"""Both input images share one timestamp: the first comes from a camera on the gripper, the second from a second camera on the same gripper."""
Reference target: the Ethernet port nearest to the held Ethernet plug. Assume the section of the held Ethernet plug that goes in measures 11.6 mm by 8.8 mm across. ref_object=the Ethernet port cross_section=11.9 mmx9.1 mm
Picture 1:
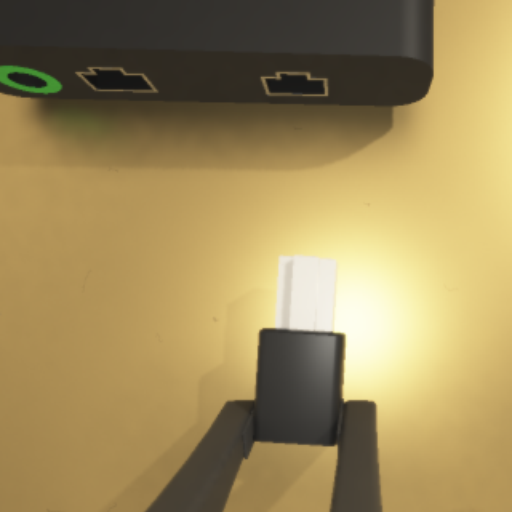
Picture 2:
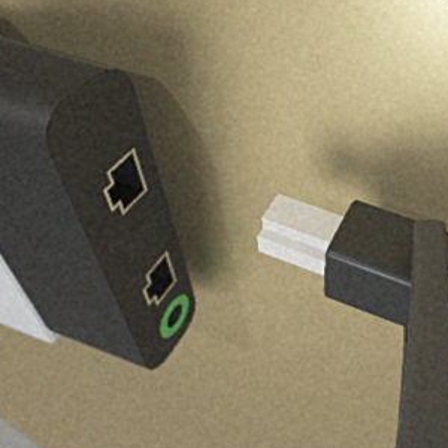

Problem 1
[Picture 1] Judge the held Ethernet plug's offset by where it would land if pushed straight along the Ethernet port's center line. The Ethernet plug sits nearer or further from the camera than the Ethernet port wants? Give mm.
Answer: Nearer, 1.3 mm.

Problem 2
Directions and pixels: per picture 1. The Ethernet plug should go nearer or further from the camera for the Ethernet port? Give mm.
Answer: Further, 1.3 mm.

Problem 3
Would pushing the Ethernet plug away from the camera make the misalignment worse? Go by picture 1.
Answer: No

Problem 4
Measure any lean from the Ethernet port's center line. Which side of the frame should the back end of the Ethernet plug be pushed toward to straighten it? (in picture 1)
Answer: Right

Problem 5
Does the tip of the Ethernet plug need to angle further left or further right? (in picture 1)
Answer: Further left

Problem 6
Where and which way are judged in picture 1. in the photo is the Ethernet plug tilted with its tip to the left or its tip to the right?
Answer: right

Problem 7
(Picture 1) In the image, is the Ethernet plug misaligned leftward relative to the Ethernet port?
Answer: No
